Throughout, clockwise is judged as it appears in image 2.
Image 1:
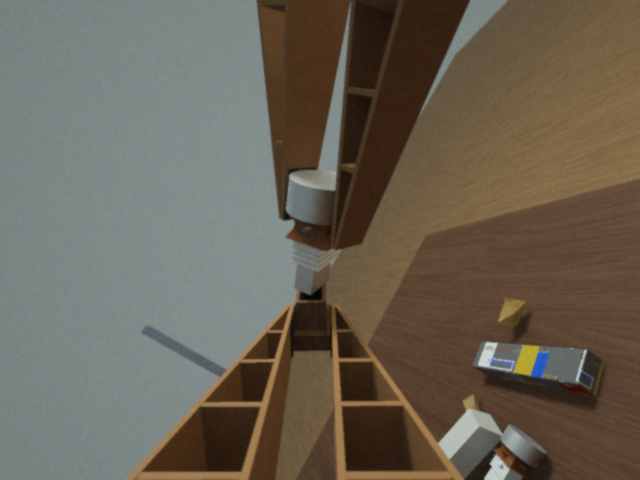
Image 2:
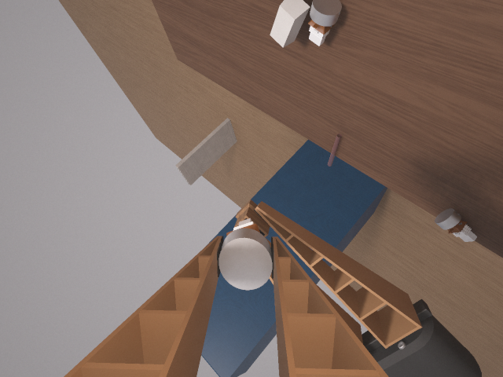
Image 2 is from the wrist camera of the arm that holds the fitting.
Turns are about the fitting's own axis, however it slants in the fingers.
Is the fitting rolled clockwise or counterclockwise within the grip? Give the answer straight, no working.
counterclockwise
